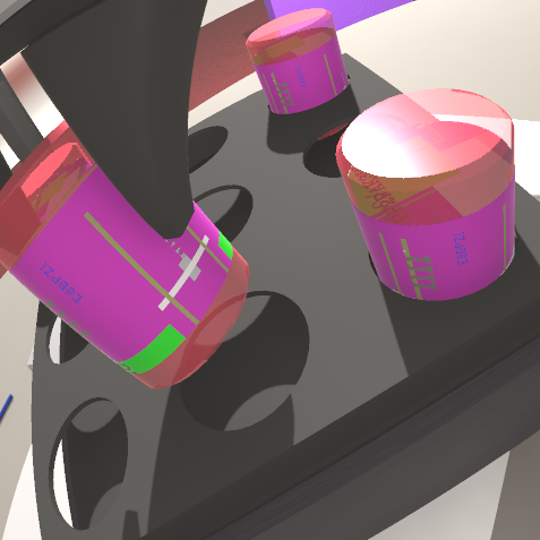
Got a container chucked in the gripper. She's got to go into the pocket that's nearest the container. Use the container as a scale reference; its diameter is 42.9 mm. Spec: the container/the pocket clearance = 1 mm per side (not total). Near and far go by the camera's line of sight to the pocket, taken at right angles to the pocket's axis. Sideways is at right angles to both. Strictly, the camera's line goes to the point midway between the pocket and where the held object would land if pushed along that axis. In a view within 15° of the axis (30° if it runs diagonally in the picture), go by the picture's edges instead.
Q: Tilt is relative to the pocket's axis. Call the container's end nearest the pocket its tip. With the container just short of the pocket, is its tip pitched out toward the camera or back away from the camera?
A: Out toward the camera
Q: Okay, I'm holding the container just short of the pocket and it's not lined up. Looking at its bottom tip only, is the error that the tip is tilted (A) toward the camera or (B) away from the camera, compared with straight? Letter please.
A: A
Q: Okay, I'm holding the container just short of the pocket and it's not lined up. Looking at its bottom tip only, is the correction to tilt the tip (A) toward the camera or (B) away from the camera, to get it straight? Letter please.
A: B
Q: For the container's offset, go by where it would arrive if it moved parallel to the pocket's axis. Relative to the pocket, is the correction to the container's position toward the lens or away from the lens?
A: Toward the lens
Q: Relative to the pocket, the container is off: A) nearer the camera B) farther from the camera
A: B
